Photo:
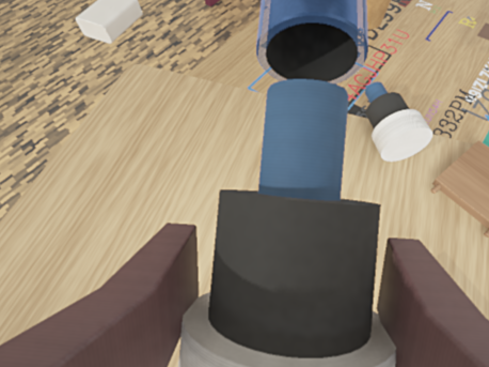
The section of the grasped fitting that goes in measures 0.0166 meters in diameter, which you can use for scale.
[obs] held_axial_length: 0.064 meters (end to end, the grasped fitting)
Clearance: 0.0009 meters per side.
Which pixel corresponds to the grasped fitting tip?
[307, 91]

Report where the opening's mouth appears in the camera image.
[311, 57]

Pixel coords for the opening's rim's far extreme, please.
[309, 84]

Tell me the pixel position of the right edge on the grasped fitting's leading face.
[346, 93]

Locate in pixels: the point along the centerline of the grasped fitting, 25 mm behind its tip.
[297, 214]

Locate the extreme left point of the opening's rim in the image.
[265, 56]

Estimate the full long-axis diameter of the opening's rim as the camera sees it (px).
92

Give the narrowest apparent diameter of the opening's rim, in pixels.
61

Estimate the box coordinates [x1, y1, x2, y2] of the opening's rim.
[265, 22, 357, 84]

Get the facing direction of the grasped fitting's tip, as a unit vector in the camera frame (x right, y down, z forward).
[0.09, -1.00, 0.03]

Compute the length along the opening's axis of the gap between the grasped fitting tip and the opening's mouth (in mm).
6.0

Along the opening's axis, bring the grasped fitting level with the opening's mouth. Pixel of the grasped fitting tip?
[308, 66]

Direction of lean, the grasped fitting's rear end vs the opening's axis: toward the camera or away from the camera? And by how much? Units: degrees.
19° away

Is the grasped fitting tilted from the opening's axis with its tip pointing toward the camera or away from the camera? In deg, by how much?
19° toward

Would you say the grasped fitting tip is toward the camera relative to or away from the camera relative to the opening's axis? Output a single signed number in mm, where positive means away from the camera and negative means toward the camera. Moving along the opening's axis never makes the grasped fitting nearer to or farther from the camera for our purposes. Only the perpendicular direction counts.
+3.1

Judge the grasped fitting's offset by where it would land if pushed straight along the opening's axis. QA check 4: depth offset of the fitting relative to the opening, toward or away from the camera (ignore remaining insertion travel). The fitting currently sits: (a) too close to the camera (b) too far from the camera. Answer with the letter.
b
